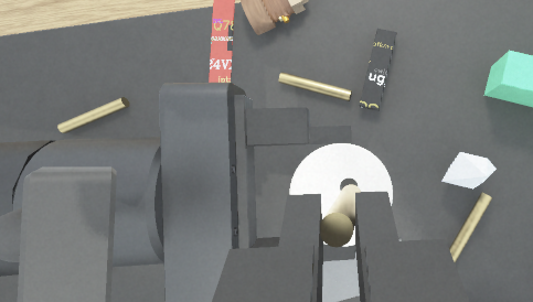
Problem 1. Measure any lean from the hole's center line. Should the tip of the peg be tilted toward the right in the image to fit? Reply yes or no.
no

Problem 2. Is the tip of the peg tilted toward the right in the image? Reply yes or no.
yes

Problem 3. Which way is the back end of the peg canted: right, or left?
It's canted left.
